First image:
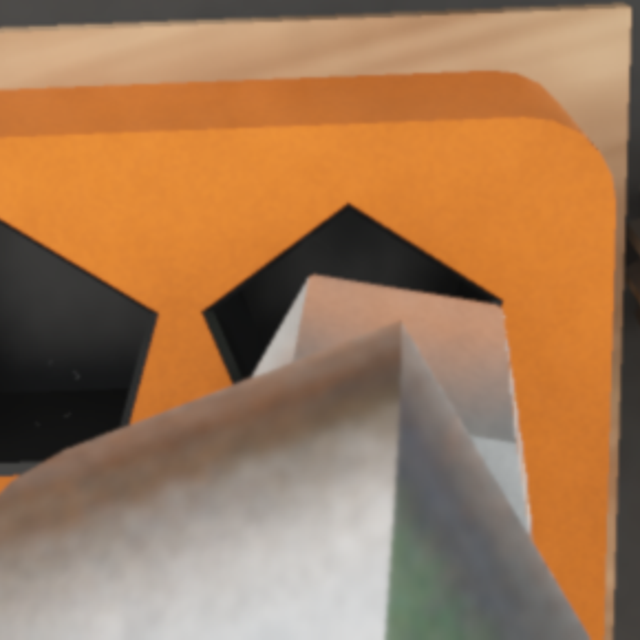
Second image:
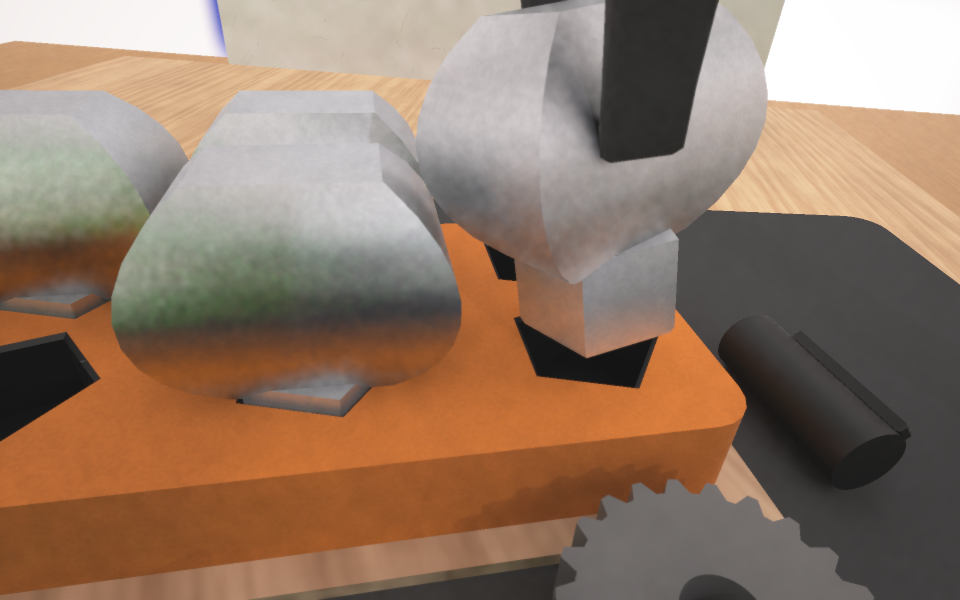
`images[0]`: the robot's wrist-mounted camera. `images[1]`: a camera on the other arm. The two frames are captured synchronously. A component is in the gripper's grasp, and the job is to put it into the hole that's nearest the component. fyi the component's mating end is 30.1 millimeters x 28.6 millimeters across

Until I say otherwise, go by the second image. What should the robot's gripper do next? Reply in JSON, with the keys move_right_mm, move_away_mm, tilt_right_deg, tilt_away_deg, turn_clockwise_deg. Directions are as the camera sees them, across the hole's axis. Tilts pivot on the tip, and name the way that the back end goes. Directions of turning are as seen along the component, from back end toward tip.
{"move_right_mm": -1.5, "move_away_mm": 2.6, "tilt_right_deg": 11, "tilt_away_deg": -1, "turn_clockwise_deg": 26}
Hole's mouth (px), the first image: [353, 350]
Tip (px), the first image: [385, 389]
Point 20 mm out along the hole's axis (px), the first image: [359, 458]
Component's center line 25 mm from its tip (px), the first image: [371, 596]
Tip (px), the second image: [597, 315]
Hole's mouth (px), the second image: [586, 340]
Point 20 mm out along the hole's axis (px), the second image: [600, 260]
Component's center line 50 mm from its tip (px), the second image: [590, 54]
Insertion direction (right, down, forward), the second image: [-0.05, 0.83, 0.55]
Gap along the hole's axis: 8.6 mm
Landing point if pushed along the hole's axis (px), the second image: [591, 348]
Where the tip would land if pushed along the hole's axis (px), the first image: [381, 348]
